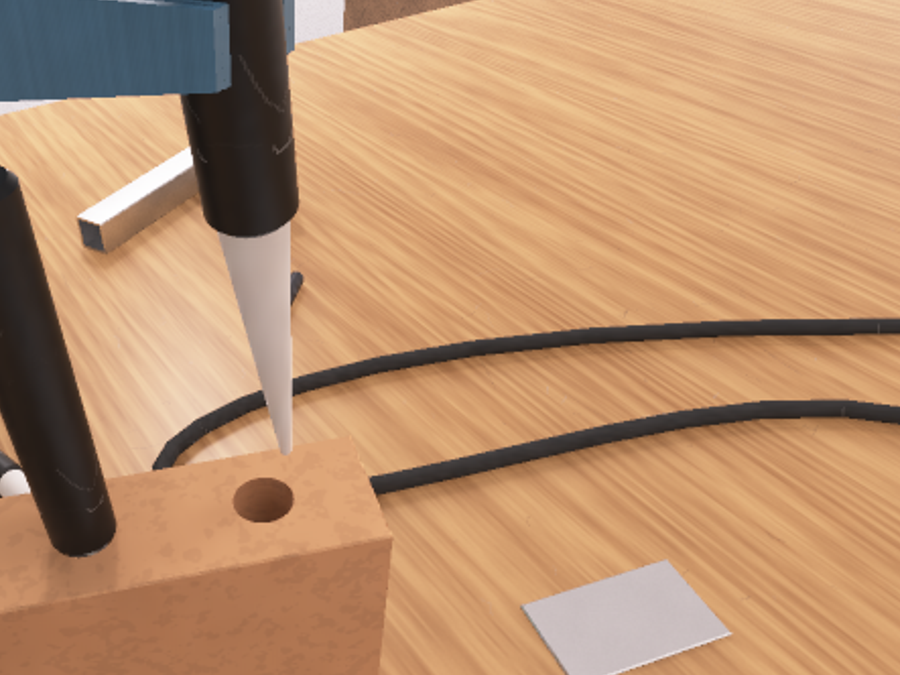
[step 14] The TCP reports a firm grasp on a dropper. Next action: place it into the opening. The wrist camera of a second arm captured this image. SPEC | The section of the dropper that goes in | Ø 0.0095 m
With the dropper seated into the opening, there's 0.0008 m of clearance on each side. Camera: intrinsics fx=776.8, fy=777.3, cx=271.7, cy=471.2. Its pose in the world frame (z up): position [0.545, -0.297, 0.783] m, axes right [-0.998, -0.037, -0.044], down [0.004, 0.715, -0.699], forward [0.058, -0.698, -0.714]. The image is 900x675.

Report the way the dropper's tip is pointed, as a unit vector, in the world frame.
[-0.05, -0.14, -0.99]
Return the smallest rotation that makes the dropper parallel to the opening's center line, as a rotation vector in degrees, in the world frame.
[8, -3, 0]
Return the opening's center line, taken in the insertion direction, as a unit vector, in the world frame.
[0.00, 0.00, -1.00]
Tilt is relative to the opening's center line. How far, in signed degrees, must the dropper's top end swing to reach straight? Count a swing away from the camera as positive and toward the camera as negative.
+8°
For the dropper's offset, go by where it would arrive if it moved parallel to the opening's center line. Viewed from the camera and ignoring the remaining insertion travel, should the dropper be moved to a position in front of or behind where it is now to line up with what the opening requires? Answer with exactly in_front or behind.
in_front
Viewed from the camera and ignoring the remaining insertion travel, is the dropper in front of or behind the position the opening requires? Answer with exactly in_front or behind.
behind
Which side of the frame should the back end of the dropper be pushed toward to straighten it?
Right
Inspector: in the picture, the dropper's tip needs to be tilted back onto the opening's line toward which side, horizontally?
Left
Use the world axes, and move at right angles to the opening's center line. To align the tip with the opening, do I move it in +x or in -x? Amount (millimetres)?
4.3 mm +x
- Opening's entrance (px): [263, 499]
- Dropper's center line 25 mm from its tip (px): [270, 345]
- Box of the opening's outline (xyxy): [232, 477, 293, 522]
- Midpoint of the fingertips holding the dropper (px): [258, 32]
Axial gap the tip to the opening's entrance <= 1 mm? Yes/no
No
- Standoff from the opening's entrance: 10.8 mm
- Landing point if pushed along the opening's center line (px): [287, 493]
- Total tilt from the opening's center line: 9°
